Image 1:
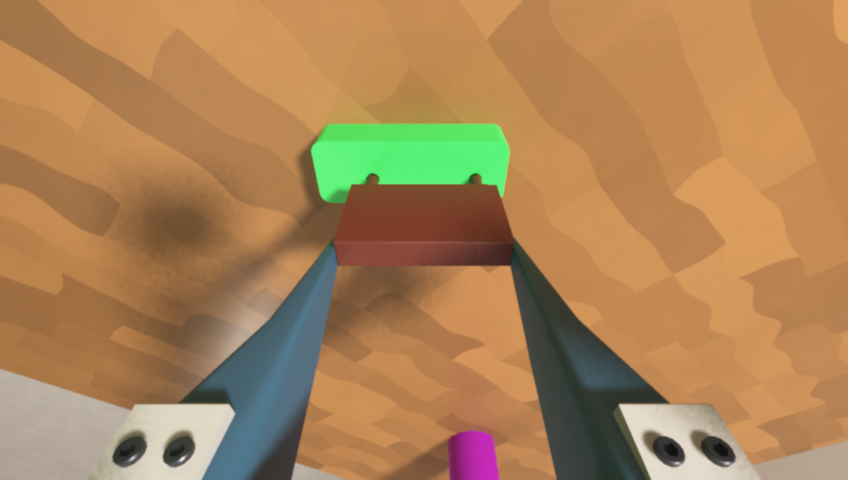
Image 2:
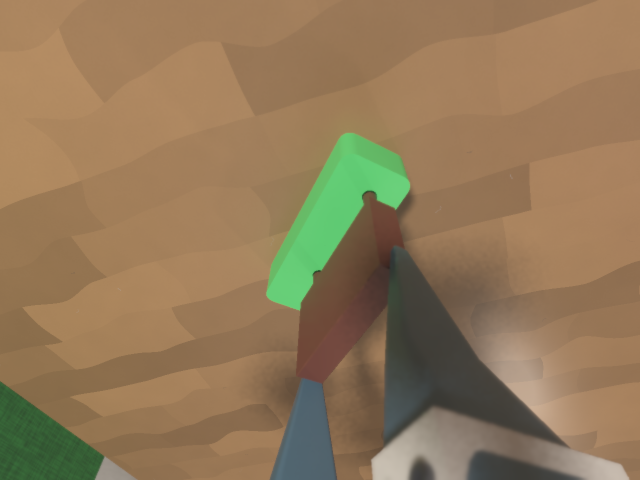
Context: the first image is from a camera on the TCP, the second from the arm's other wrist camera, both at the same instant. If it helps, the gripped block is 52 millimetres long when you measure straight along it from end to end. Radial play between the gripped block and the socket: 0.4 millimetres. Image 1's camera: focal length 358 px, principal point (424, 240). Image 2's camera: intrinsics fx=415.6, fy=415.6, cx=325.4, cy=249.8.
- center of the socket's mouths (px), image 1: (424, 179)
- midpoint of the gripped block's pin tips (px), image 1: (424, 179)
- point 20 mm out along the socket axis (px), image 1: (424, 202)
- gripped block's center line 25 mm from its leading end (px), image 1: (424, 210)
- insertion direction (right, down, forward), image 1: [0.00, -0.62, 0.78]
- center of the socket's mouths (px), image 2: (342, 238)
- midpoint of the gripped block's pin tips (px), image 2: (342, 239)
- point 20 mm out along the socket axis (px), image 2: (343, 268)
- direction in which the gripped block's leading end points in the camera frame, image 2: [0.00, -0.62, 0.79]
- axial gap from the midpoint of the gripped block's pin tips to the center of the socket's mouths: 0.3 mm
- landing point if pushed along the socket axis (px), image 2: (342, 238)
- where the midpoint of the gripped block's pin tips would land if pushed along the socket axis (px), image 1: (424, 179)
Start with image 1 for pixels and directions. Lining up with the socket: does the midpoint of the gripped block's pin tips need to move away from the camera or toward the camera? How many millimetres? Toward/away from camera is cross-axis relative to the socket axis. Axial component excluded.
away, 0.1 mm
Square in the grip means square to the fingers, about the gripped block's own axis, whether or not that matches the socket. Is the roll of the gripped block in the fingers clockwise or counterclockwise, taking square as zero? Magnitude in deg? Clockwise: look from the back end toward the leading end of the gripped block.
0.0°
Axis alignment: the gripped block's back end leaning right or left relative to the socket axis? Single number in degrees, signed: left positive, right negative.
0.0
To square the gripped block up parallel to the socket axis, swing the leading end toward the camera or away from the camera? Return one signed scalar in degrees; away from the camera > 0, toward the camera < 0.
0.4
